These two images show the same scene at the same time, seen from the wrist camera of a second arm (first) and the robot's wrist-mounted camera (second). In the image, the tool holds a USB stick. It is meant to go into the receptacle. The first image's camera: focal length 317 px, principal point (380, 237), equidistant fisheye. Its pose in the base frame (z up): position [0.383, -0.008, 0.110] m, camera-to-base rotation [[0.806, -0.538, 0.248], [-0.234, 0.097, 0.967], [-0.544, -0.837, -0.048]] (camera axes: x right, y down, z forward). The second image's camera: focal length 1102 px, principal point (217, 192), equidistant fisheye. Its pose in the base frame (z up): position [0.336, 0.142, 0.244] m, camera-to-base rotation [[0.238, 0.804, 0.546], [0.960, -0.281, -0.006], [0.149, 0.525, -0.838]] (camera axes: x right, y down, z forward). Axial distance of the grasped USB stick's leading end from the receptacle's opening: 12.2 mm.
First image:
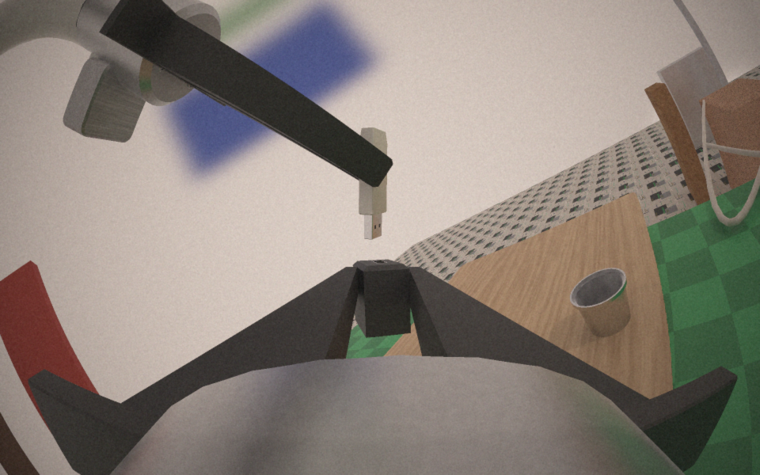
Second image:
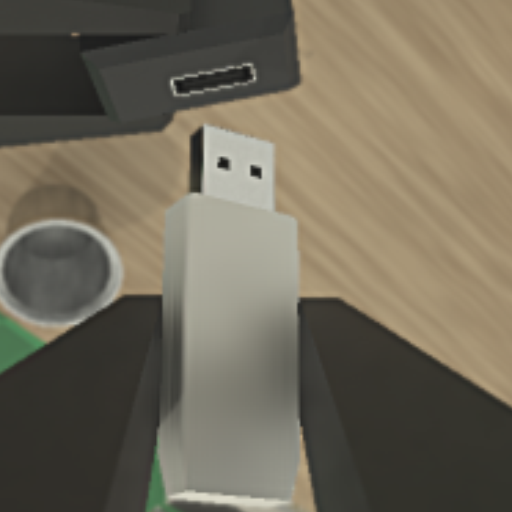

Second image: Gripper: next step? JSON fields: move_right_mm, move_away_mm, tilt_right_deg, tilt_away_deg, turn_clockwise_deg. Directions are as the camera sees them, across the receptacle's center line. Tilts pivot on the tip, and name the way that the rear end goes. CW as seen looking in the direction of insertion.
{"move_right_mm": -1.3, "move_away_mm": 2.6, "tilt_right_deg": 9, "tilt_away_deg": 0, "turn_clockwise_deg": -36}
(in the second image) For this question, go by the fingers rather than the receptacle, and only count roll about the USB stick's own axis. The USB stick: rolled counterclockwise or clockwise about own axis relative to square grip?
clockwise
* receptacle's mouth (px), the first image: (379, 261)
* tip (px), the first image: (373, 237)
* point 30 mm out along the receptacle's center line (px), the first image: (377, 201)
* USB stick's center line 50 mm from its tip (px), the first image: (373, 136)
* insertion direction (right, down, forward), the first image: [0.03, 1.00, 0.02]
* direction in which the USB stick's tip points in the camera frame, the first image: [-0.01, 0.99, 0.17]
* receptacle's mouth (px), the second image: (213, 80)
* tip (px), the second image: (232, 138)
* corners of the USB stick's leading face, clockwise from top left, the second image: (189, 135), (204, 122), (275, 142), (259, 154)
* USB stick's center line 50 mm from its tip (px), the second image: (229, 477)
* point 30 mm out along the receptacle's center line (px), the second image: (244, 257)
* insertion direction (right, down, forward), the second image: [-0.15, -0.89, 0.44]
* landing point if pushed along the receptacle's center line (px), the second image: (220, 69)
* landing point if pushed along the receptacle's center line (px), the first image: (373, 261)
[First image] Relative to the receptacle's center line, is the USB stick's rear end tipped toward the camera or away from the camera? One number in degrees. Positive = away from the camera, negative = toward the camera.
-9
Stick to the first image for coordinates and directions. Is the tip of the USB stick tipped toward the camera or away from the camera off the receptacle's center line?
away
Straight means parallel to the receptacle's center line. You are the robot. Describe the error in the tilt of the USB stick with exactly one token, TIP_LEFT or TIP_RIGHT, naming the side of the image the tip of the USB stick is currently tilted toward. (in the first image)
TIP_LEFT
